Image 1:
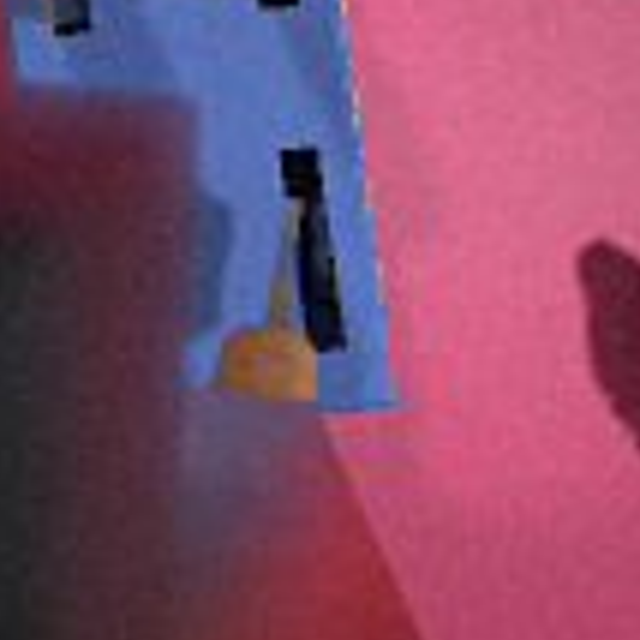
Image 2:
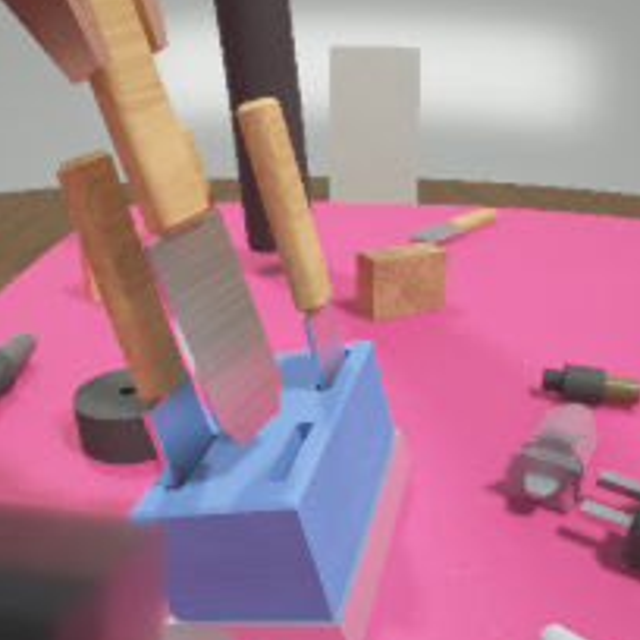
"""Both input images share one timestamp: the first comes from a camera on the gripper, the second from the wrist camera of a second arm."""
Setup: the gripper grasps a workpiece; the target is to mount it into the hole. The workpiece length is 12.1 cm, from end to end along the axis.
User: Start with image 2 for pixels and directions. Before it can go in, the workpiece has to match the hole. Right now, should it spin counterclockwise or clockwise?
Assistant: counterclockwise

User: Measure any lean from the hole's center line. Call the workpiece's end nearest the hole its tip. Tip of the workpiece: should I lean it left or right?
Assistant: Left.
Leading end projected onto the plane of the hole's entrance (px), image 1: (280, 270)
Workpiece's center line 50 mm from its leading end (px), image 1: (263, 383)
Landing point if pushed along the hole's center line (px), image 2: (270, 456)
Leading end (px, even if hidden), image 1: (280, 281)
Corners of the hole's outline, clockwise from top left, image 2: (296, 423), (314, 421), (284, 481), (263, 483)
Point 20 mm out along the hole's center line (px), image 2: (268, 382)
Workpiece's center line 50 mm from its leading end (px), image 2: (189, 246)
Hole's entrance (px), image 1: (312, 251)
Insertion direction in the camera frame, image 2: [0.27, 0.86, 0.43]
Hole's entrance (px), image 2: (290, 450)
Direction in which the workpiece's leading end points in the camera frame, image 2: [0.32, 0.85, 0.43]
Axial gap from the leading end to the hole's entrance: 8.8 mm
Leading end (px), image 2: (261, 427)

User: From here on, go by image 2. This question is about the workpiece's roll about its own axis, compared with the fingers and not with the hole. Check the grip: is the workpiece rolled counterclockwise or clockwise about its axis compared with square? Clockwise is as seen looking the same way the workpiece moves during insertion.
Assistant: Clockwise
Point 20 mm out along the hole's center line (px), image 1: (317, 277)
